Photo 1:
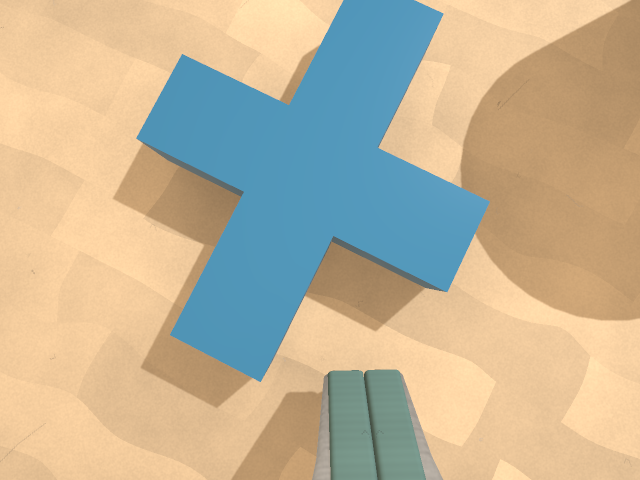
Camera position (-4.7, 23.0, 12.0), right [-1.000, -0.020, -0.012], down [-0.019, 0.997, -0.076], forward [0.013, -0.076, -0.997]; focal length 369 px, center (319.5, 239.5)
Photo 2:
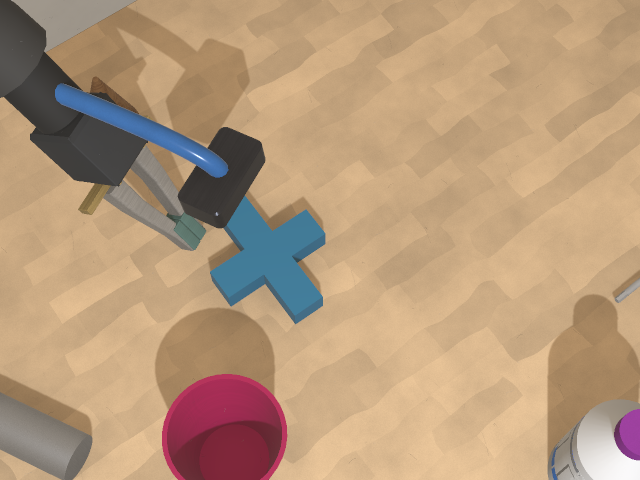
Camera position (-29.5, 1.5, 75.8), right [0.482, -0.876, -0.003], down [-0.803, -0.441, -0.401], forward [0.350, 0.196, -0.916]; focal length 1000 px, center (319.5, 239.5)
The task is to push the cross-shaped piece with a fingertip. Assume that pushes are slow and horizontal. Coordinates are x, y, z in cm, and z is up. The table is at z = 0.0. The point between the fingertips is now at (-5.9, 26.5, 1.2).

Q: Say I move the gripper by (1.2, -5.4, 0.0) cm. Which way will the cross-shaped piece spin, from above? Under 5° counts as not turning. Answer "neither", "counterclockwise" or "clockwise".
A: neither
